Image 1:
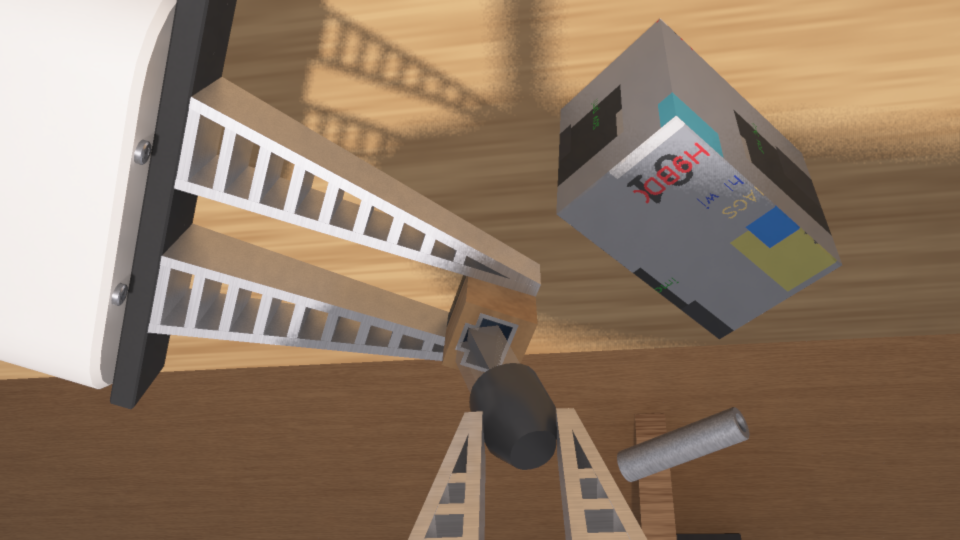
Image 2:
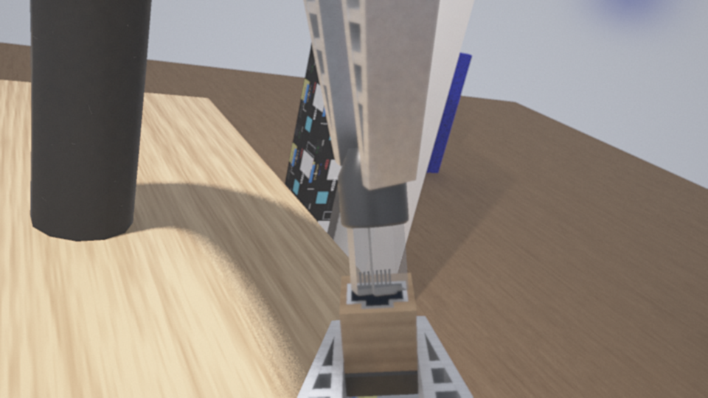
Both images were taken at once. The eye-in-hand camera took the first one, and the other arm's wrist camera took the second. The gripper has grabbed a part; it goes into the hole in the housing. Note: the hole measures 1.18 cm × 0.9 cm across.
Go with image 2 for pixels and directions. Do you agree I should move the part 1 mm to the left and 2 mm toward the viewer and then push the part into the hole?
Not yet. That move goes the wrong way. Tilt the part's back end 20 degrees toward the viewer, pivoting on its tip. Turn it 15 degrees clockwise, as seen from its back end. Move the part 1 mm to the left and 2 mm away from the viewer. Then guide it straight in.
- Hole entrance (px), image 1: (488, 344)
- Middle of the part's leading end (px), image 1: (480, 348)
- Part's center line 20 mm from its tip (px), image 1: (511, 408)
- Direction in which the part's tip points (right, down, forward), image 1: [-0.30, -0.50, 0.81]
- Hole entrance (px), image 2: (376, 292)
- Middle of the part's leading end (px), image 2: (379, 290)
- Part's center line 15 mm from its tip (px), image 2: (374, 224)
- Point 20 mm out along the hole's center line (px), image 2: (372, 213)
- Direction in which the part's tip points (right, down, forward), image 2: [0.07, 1.00, 0.06]
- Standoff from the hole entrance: 2 mm
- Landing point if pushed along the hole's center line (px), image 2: (379, 296)
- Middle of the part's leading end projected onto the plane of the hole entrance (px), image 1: (480, 345)

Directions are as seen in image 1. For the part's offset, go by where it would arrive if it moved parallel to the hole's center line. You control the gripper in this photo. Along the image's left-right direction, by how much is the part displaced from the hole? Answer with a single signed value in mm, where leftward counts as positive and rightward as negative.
+2 mm
